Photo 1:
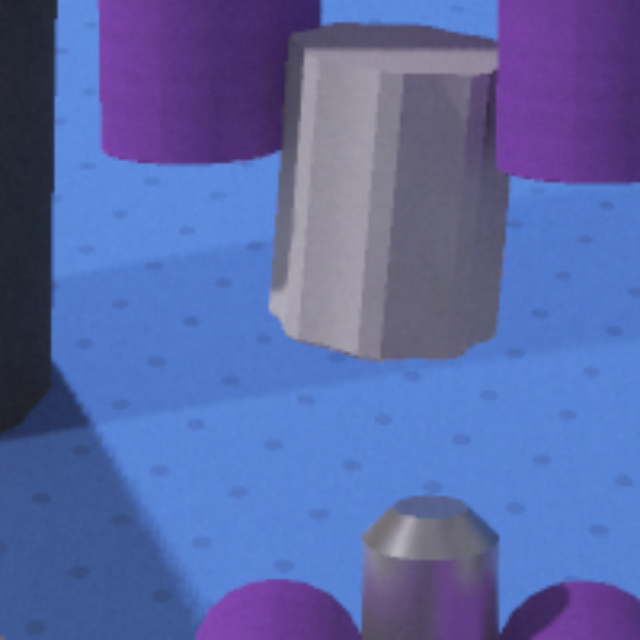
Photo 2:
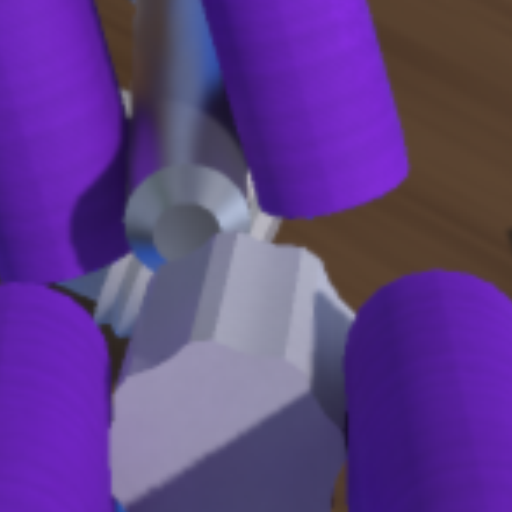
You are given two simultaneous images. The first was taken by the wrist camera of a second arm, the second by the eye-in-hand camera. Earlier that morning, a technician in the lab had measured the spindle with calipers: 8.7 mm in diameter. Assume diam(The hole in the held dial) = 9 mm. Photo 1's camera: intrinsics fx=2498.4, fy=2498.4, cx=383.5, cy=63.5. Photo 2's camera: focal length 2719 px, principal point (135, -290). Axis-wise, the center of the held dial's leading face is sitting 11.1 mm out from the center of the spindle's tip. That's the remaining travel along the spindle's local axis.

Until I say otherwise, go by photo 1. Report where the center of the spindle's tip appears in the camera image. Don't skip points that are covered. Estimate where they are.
(430, 506)

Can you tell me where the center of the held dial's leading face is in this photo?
(382, 324)

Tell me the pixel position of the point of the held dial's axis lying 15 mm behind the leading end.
(401, 97)

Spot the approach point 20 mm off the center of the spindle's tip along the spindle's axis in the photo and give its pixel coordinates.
(430, 196)

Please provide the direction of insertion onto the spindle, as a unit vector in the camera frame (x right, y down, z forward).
[0.00, 0.99, 0.14]

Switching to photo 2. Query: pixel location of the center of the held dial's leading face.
(246, 336)

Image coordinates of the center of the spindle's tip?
(187, 235)

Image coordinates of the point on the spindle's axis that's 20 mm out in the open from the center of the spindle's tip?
(187, 369)

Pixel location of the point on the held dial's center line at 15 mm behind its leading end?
(226, 435)

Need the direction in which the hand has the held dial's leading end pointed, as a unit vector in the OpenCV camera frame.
[0.12, -0.17, 0.98]

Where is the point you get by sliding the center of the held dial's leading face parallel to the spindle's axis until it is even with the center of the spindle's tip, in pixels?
(242, 264)

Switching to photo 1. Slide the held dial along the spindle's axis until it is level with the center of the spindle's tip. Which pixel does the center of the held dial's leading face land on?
(382, 491)

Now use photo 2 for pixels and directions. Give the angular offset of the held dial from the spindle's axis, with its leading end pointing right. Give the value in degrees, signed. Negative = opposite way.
6

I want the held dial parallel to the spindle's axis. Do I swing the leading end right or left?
Left

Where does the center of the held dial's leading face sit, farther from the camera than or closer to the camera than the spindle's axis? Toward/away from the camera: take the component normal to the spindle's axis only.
Farther

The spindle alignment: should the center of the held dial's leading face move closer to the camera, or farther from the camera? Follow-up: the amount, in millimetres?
Closer, 2.3 mm

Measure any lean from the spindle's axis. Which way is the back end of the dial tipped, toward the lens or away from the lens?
Toward the lens

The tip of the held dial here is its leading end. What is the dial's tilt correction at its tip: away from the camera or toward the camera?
The tip needs 3° toward the camera.

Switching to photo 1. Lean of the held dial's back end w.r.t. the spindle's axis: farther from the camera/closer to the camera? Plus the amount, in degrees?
Closer, 5°

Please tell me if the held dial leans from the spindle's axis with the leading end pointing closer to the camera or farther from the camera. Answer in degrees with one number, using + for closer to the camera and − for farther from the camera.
-5
